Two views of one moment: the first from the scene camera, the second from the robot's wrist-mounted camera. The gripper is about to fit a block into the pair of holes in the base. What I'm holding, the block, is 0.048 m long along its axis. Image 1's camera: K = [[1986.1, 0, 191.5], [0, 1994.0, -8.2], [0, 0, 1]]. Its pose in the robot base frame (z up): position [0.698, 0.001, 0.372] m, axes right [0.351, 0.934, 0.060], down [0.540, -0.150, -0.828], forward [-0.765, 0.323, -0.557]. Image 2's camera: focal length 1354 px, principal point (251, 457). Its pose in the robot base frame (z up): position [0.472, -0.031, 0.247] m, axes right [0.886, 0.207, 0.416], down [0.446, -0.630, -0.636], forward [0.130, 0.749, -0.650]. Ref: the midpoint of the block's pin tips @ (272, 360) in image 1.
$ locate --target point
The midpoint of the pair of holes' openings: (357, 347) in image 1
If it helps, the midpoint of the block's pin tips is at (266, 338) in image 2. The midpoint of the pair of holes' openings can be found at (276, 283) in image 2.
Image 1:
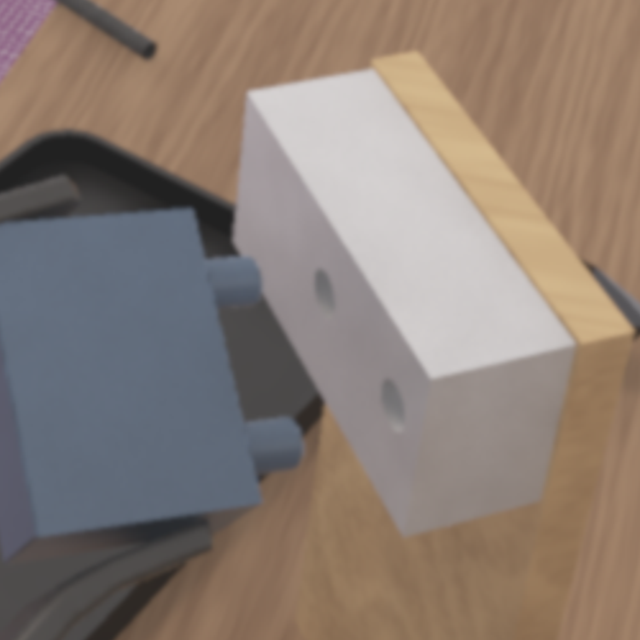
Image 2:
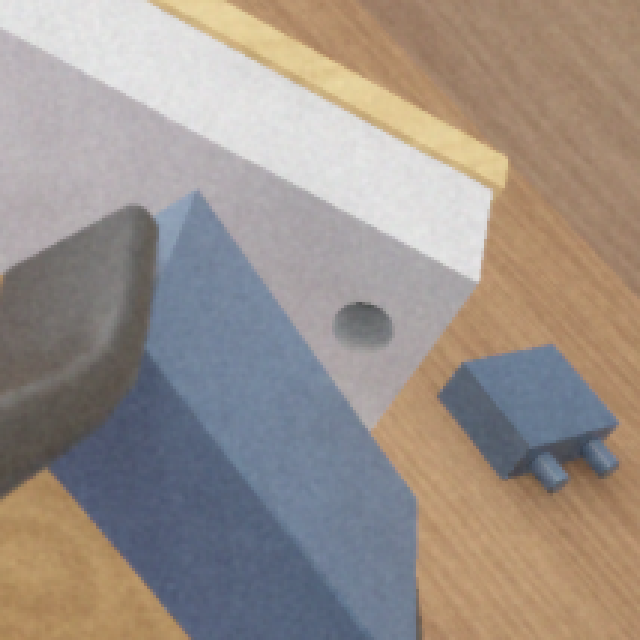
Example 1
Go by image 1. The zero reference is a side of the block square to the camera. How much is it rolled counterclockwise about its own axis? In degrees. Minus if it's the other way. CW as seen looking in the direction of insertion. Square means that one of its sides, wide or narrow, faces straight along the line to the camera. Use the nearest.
+16

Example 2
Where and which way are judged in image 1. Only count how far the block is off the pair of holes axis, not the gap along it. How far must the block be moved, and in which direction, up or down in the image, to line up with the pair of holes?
1.0 mm down

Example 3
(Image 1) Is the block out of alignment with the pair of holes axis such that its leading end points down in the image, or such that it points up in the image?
Down

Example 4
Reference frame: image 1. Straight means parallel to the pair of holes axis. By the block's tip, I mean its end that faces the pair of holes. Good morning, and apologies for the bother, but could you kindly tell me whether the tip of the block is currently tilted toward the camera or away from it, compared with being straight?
Away

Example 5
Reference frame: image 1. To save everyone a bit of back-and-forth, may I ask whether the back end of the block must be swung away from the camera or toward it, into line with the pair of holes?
Away

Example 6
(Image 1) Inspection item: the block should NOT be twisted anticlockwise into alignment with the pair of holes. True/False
False

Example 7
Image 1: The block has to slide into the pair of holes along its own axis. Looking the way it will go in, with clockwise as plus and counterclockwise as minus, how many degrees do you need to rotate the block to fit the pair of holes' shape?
-29°

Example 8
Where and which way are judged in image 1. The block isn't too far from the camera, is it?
No, it isn't.

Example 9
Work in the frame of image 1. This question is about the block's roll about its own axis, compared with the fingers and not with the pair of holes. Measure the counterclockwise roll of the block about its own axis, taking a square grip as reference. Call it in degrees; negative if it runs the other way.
+4
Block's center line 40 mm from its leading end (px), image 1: (40, 387)
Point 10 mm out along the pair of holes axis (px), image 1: (302, 360)
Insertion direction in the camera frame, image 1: [0.93, -0.15, 0.32]
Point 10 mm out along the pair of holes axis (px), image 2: (261, 323)
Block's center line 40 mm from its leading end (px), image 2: (227, 514)
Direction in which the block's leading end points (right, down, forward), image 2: [0.11, -0.53, 0.84]
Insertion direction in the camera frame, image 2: [0.21, -0.63, 0.75]
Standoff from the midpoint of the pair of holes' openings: 15.9 mm
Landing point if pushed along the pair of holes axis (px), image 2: (289, 273)
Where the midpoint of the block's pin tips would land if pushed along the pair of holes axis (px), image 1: (361, 340)
